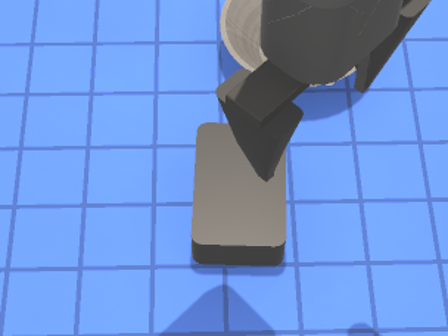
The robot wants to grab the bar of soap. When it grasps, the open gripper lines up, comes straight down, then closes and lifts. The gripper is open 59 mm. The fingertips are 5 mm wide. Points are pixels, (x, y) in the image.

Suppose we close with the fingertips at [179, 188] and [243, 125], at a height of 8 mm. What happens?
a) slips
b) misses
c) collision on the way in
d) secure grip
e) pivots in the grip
a
